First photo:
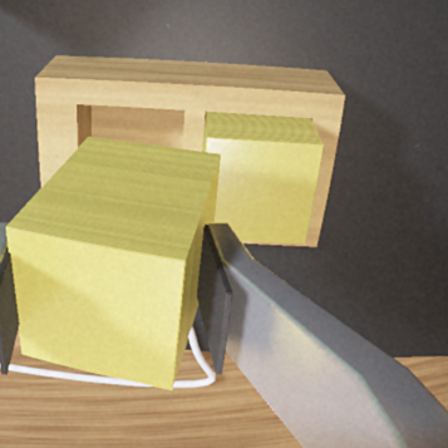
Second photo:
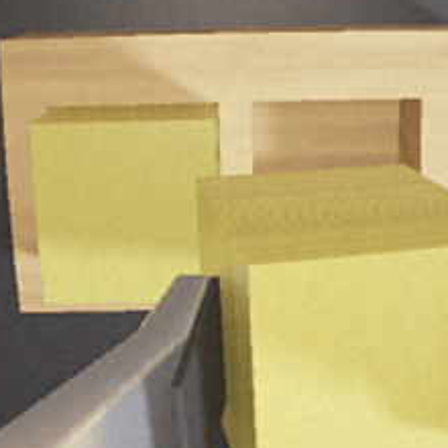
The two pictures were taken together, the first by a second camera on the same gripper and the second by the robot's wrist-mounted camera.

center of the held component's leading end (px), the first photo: [151, 204]
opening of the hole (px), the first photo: [129, 156]
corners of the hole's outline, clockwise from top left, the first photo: [76, 104], [184, 110], [179, 205], [79, 198]
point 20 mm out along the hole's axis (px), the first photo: [121, 181]
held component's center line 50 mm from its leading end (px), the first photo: [93, 314]
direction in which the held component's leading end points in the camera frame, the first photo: [0.31, -0.38, 0.87]
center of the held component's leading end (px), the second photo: [303, 272]
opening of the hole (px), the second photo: [338, 183]
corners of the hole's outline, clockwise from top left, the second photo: [250, 101], [422, 97], [420, 261], [255, 268]
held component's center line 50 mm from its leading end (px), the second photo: [397, 388]
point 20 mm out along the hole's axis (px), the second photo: [349, 205]
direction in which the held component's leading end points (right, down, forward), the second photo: [-0.31, -0.17, 0.94]
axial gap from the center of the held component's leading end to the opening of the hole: 44 mm
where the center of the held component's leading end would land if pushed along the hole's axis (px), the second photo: [287, 211]
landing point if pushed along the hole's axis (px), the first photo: [161, 143]
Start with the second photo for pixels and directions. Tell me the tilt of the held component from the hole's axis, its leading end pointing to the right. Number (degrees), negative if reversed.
-9
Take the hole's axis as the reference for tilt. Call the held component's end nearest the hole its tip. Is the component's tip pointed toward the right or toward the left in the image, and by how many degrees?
Toward the left, 9°
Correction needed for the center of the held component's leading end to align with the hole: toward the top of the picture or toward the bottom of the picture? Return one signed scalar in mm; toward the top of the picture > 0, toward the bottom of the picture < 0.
6
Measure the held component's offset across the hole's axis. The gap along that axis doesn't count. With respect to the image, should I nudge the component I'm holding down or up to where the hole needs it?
up
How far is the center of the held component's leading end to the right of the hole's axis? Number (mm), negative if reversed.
-12
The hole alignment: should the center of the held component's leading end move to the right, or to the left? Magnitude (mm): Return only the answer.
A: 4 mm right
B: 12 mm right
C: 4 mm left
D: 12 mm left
B
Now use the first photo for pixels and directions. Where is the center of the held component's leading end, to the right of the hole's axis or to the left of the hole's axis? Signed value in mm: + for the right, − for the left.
10
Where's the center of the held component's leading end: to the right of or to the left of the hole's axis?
right
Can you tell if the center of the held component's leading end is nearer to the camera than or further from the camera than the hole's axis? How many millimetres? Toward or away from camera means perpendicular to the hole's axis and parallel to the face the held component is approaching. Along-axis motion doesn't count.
nearer, 8 mm
